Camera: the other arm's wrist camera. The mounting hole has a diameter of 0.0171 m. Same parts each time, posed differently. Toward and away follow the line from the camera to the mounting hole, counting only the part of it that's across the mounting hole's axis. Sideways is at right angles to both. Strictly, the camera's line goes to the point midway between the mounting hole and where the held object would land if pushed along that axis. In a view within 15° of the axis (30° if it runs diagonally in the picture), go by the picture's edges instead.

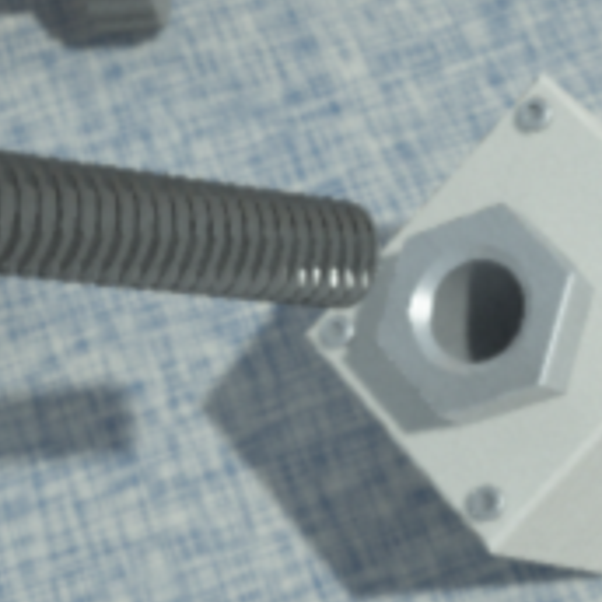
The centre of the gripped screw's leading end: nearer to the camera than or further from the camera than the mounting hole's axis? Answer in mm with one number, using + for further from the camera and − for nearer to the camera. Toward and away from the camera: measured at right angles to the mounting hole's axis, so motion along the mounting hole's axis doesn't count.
4
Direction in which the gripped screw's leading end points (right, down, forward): [0.70, 0.07, 0.71]

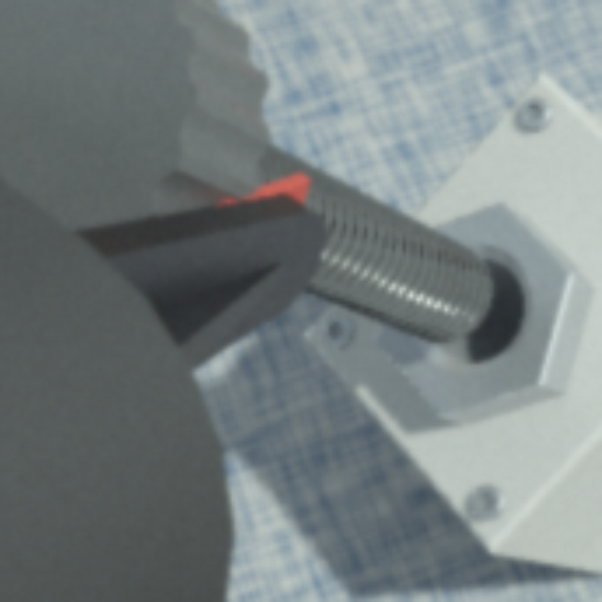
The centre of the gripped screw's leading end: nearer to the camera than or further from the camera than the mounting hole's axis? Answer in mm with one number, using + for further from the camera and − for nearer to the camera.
0
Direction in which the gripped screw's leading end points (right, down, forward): [0.39, 0.19, 0.90]
